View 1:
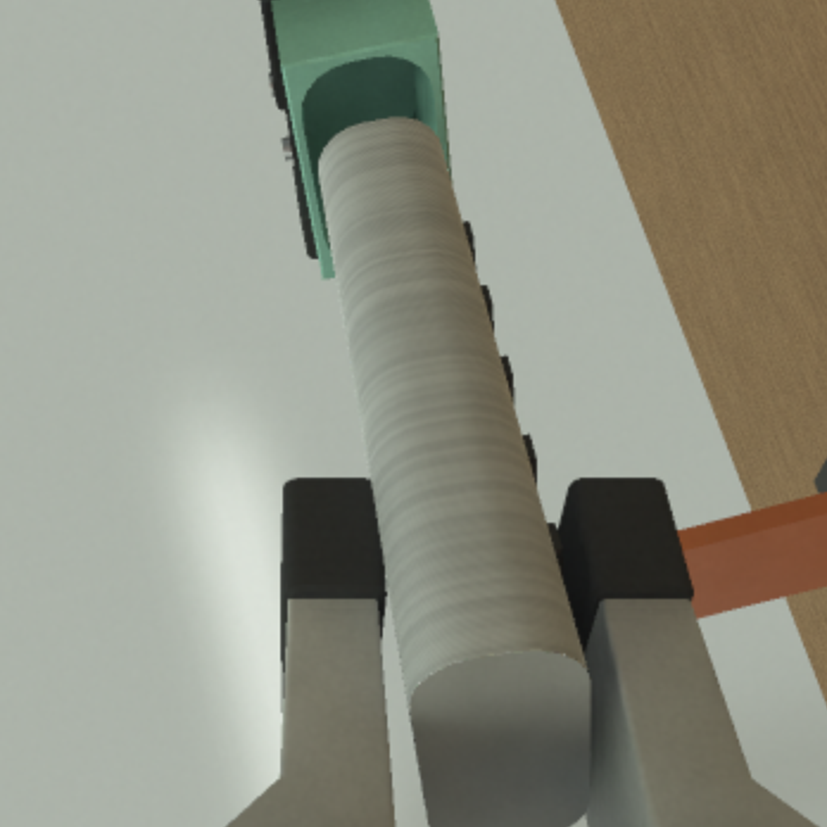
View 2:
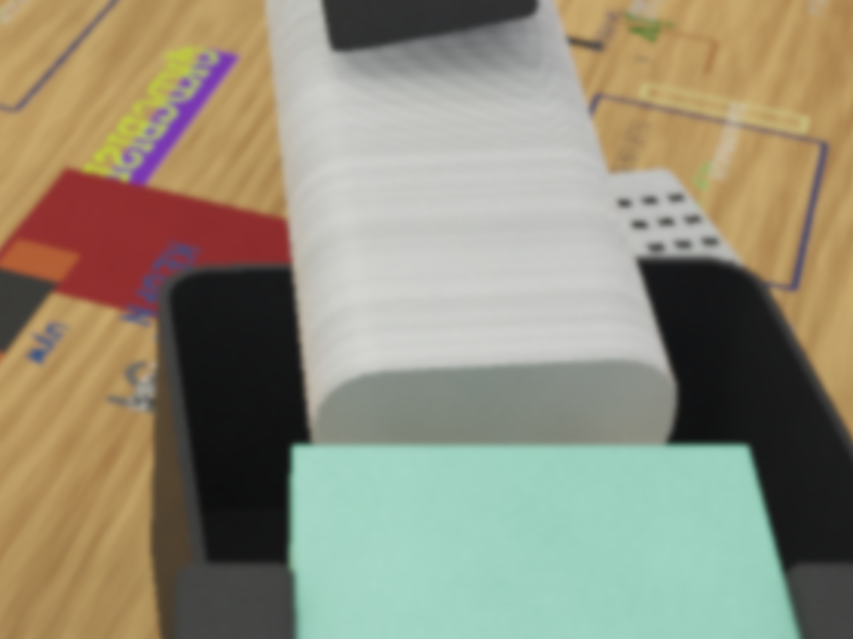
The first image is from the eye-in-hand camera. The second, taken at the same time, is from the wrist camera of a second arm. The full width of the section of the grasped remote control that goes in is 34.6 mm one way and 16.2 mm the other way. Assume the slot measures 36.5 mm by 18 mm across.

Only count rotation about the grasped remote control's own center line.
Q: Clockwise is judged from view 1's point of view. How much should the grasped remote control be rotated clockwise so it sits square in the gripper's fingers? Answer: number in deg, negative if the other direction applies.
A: 10

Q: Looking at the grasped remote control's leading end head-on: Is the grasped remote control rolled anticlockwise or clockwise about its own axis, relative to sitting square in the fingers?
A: Clockwise

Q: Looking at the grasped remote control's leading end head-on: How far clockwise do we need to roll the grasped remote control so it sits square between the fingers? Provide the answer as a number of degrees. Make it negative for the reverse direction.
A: -10

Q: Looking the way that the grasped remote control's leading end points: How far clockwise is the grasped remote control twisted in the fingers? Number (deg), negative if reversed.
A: -10
